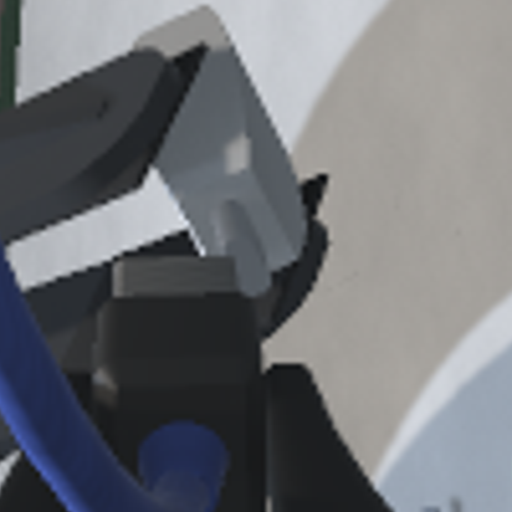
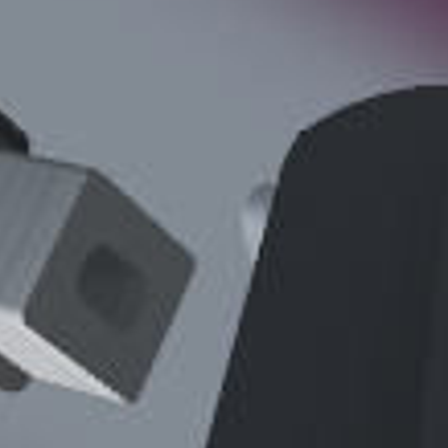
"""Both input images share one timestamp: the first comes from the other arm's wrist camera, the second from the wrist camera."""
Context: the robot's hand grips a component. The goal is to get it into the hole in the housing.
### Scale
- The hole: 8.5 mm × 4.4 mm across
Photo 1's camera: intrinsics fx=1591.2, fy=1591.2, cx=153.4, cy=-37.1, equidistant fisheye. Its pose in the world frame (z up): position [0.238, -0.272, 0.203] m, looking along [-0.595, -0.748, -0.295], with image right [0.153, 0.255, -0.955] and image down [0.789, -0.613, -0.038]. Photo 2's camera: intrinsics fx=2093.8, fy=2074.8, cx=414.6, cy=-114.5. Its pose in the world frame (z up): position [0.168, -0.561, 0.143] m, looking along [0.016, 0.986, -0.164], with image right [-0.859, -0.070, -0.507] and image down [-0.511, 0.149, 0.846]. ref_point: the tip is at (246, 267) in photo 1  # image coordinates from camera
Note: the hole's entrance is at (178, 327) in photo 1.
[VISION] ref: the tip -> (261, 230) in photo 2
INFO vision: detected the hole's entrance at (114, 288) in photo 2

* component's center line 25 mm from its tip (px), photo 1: (219, 159)
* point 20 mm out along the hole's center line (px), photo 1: (175, 240)
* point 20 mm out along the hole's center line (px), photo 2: (353, 346)
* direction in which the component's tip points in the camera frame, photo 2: [-0.85, -0.19, 0.49]
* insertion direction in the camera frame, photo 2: [-0.85, -0.09, 0.51]
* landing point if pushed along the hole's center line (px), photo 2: (172, 211)
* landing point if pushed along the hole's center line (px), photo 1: (250, 302)

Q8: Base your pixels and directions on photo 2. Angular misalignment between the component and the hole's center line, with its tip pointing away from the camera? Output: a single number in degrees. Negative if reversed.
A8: -2

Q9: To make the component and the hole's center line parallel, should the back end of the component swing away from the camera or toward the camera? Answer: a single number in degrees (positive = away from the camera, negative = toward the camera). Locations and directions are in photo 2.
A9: -2

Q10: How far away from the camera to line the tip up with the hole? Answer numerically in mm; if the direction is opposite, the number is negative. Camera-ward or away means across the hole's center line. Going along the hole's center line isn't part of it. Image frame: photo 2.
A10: -5

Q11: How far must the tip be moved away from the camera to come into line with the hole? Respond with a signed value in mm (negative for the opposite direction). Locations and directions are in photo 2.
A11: -5

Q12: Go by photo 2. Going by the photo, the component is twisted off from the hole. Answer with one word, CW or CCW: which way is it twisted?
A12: CW

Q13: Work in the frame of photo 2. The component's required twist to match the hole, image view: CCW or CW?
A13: CCW

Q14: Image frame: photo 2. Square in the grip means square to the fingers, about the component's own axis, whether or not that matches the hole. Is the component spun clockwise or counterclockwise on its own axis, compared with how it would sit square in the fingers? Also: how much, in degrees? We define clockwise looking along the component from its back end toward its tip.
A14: counterclockwise, 15°
